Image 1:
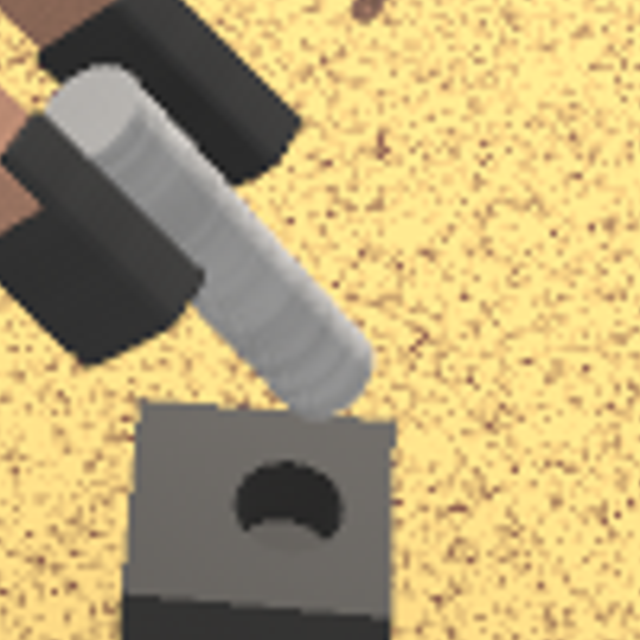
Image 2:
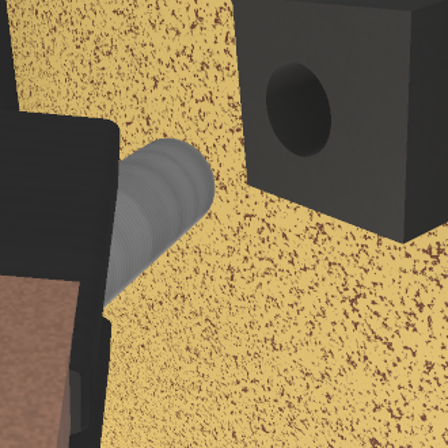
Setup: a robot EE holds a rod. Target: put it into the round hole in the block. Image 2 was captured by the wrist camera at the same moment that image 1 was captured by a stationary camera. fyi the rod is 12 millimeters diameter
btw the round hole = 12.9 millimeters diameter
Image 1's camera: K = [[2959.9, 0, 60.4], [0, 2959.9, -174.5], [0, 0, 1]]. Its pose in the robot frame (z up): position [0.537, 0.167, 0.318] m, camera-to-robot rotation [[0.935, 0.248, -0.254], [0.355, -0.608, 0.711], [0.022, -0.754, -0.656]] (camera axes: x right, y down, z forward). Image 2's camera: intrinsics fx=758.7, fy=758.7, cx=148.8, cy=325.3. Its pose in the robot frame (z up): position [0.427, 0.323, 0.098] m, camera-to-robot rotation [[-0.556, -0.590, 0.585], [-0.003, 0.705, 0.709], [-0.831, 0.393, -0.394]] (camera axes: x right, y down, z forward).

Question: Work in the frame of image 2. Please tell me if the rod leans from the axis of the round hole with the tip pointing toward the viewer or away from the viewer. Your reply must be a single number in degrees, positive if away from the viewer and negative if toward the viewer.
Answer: 32

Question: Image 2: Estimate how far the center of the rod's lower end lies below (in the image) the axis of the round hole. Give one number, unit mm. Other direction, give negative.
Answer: 3.1

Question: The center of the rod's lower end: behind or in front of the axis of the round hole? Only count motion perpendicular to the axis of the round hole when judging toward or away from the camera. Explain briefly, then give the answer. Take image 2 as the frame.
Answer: Image 2: tip at [172, 183], round hole at [297, 110]
Image 1: tip at [327, 372], round hole at [289, 506]
Let g be the gap along the axis, d the offset away from image 2's camera, and s the offset downward in image 2
s ≈ 3.1 mm
In image 2 it looks 17.9 mm out along the axis: 0.78 g + 0.63 d - 0.01 s = 17.9
In image 1 it looks 2.5 mm across the axis (right is positive): 0.89 d - 0.46 s = 2.5
Solving: g = 19.4 mm, d = 4.4 mm
Final answer: Behind
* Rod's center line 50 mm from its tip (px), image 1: [104, 131]
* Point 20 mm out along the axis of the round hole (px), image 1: [302, 400]
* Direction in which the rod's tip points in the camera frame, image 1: [0.52, 0.61, 0.59]
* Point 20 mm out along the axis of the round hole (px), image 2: [177, 155]
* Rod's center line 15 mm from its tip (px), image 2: [120, 222]
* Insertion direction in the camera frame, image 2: [0.83, -0.39, 0.39]
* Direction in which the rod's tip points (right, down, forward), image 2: [0.43, -0.45, 0.78]
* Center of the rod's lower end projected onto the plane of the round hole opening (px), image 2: [284, 139]
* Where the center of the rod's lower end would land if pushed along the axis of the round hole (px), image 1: [314, 476]

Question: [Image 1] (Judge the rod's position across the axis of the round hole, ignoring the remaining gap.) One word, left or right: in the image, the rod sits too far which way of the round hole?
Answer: right
